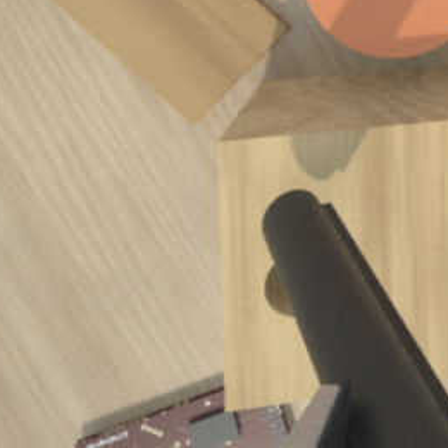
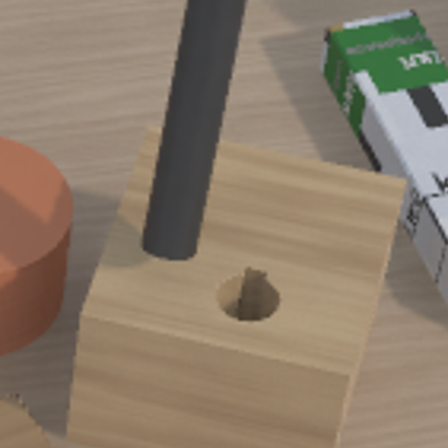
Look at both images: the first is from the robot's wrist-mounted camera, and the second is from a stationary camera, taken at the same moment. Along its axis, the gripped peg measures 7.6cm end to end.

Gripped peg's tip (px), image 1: (292, 218)
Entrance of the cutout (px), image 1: (297, 284)
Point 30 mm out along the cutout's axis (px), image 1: (261, 396)
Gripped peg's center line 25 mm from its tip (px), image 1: (323, 284)
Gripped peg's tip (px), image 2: (168, 248)
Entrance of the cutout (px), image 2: (247, 297)
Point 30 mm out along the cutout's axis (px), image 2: (268, 185)
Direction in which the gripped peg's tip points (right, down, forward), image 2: [-0.08, 0.82, 0.56]
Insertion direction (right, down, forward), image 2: [0.03, 0.58, 0.81]
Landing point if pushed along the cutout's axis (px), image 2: (164, 275)
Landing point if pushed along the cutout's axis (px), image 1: (299, 199)
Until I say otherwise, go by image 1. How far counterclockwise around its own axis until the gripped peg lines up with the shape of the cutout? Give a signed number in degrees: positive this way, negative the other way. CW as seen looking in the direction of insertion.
+1.7
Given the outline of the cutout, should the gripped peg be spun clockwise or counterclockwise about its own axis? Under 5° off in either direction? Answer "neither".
neither
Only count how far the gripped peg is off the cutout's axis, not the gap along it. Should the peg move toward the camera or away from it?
away
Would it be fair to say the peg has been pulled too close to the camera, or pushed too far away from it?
pulled
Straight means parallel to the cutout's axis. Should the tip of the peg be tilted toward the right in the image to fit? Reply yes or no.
yes
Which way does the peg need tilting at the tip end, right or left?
Right
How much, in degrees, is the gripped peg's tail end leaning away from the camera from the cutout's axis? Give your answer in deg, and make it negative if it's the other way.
-8.3
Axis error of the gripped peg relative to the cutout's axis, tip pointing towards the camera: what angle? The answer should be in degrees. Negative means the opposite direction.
-8.3
